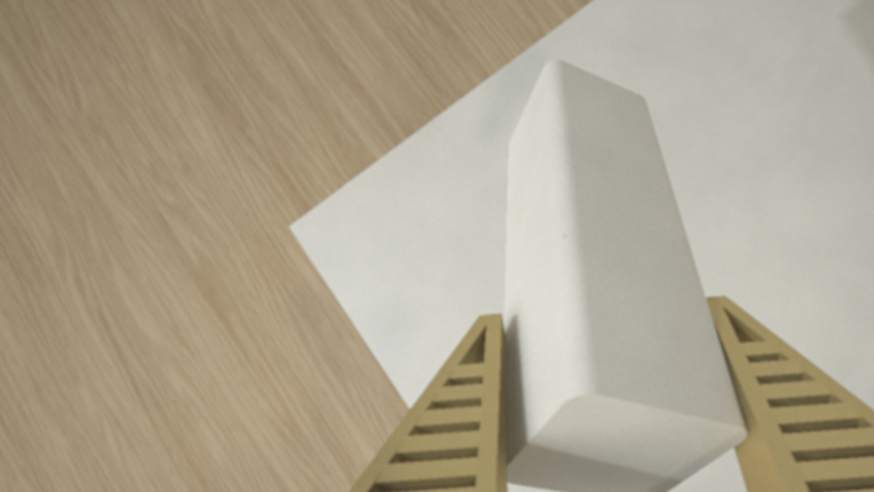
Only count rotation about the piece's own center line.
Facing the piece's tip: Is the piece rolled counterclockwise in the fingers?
yes
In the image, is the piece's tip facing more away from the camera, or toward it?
away
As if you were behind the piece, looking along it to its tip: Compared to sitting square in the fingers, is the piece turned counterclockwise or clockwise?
clockwise
